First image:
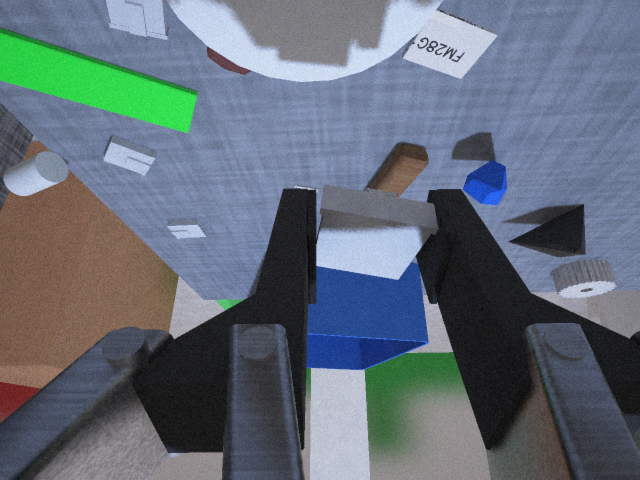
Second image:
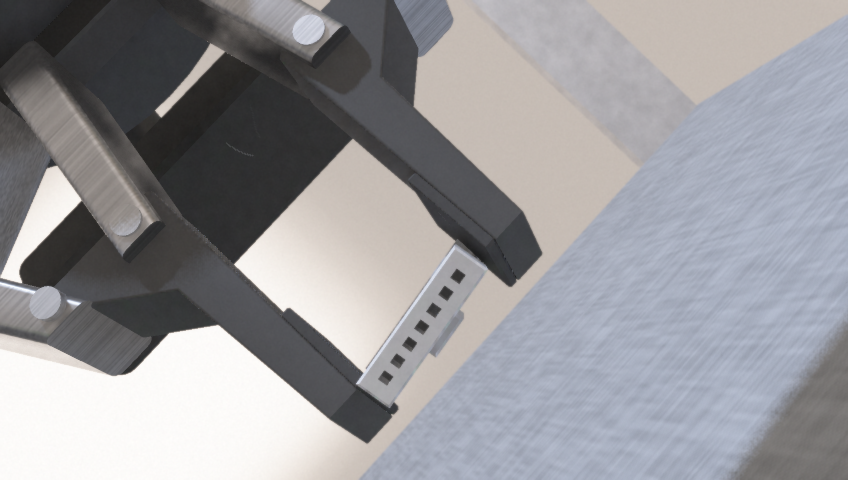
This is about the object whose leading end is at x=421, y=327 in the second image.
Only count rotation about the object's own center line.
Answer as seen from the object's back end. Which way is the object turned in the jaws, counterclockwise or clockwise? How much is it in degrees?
Clockwise, 8 deg
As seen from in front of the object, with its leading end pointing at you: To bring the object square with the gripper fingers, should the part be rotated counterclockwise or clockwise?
Clockwise
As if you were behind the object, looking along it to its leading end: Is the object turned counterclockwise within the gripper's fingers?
No
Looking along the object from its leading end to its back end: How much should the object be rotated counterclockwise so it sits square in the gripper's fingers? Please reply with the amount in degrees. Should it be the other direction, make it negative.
-8
